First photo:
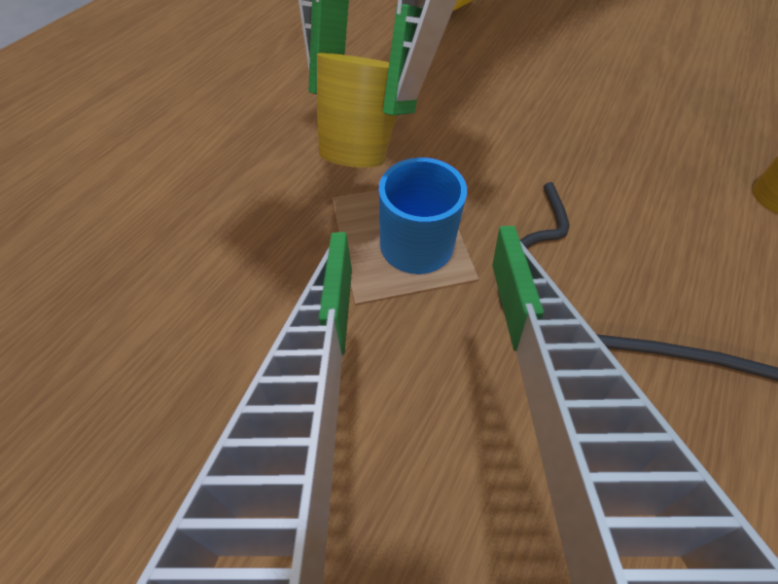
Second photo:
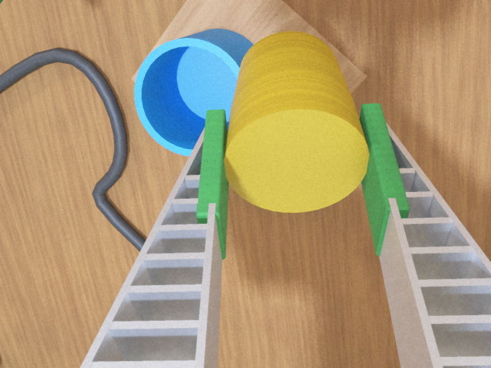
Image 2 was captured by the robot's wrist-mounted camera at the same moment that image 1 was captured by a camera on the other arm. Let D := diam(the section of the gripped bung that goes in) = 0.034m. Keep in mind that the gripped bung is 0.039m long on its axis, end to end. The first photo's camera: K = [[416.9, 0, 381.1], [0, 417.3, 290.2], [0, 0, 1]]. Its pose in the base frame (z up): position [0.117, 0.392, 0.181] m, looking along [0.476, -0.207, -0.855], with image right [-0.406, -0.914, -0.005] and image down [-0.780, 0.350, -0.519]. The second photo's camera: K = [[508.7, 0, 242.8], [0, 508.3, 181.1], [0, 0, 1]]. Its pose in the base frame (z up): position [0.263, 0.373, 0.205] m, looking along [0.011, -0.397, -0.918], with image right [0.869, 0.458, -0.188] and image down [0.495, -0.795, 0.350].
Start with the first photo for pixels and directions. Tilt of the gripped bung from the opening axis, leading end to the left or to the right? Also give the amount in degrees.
8 degrees left
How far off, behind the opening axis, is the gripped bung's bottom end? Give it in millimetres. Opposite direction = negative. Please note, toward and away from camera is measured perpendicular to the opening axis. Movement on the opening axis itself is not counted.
12
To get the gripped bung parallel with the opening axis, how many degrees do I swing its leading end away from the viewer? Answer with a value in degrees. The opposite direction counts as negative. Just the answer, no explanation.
26
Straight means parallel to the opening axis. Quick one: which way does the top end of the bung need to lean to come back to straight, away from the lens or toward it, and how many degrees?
Toward the lens, 26°
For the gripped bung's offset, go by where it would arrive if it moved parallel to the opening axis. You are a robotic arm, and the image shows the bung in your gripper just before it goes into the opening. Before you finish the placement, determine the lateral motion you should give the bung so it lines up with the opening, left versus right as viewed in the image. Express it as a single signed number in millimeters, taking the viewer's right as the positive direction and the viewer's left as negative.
+32 mm
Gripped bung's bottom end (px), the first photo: (352, 157)
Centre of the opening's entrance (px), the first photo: (422, 187)
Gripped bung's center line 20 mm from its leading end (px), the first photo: (356, 110)
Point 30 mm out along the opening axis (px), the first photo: (428, 132)
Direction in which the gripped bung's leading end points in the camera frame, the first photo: [-0.14, 0.83, 0.53]
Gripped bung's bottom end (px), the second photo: (288, 75)
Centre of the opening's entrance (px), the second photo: (190, 99)
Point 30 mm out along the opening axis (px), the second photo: (160, 121)
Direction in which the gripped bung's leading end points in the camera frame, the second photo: [0.01, -0.72, 0.69]
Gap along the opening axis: 7 mm
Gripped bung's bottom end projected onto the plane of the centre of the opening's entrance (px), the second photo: (290, 72)
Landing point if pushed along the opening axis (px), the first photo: (353, 168)
